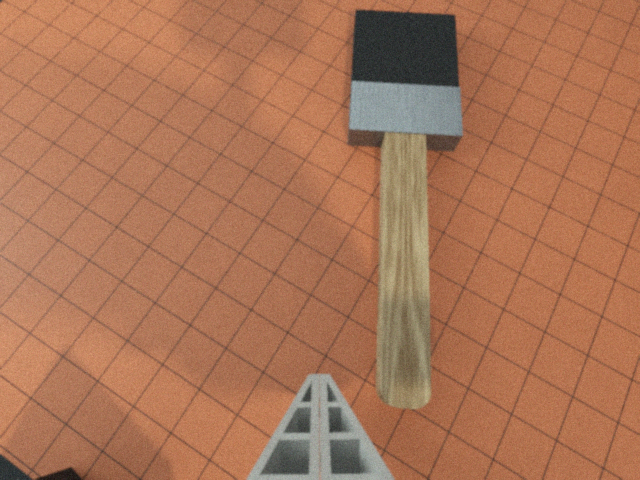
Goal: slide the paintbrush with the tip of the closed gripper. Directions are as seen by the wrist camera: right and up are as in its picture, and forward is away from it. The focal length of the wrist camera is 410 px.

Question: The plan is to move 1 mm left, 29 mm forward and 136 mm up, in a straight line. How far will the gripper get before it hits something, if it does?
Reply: All the way
